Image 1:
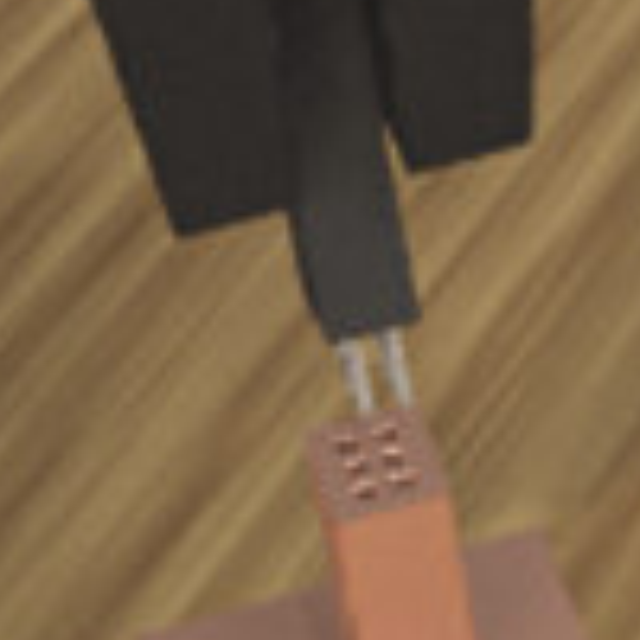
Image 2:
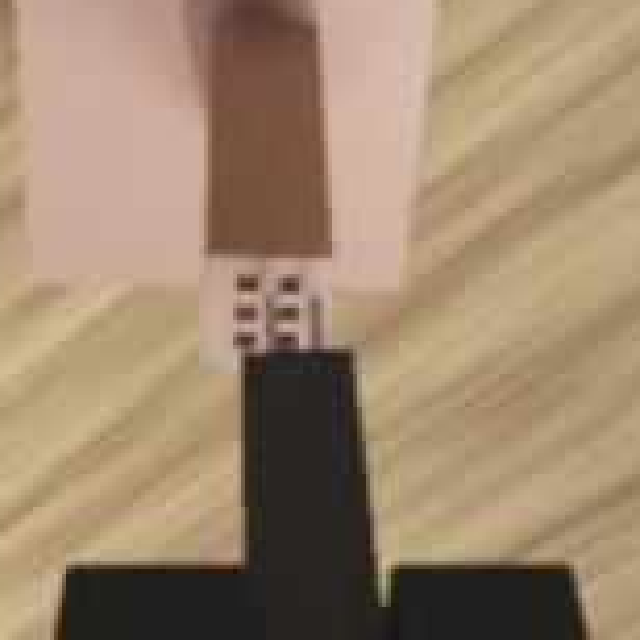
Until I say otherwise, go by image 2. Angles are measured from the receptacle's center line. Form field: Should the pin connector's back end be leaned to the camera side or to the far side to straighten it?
The back end should be leaned 12° to the far side.

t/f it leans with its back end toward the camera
true

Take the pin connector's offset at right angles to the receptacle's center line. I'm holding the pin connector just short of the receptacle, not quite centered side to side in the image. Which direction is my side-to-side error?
Rightward.

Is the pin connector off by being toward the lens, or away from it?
Toward the lens, 2.5 mm.

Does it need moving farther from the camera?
Yes.
